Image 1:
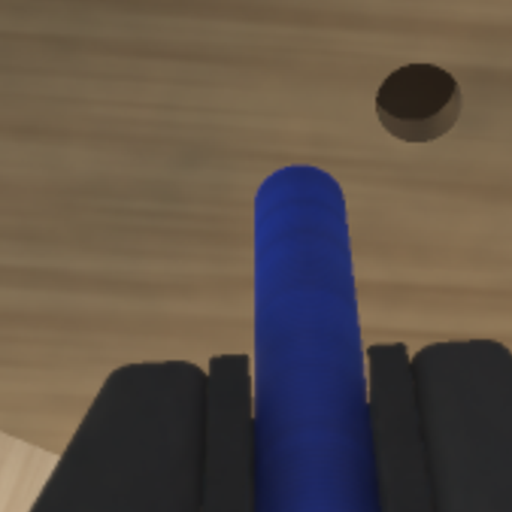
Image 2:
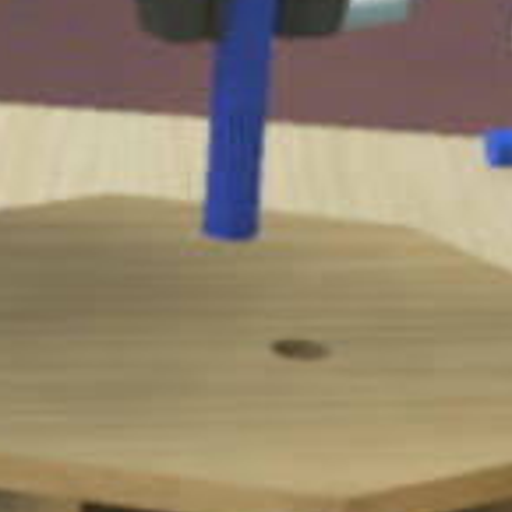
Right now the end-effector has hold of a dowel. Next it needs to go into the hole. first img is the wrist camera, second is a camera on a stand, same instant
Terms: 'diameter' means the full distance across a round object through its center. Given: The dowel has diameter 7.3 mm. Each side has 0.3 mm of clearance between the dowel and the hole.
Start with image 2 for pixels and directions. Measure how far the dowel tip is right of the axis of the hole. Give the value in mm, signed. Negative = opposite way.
-10.2
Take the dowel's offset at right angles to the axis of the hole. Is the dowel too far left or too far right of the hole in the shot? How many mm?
Left, 10.2 mm
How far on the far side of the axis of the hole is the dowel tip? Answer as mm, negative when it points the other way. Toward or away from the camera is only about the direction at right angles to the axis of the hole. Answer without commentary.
-5.2
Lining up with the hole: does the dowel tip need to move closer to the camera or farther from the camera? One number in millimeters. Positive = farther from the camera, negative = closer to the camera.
5.2
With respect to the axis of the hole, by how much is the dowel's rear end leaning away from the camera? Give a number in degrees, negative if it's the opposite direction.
0
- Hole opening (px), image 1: (418,103)
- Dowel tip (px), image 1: (299,206)
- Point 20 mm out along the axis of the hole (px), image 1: (446,213)
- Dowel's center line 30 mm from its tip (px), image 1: (314,453)
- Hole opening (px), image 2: (300,349)
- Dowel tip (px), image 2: (229,232)
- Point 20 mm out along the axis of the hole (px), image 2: (311,206)
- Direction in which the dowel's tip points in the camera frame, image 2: [-0.04, 0.98, 0.22]
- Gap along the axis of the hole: 17.0 mm
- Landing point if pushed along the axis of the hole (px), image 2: (220,355)
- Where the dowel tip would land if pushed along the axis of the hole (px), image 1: (294,112)
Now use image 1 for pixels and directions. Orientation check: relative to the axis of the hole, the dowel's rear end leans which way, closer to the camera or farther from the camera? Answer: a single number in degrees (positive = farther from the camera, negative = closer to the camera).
0
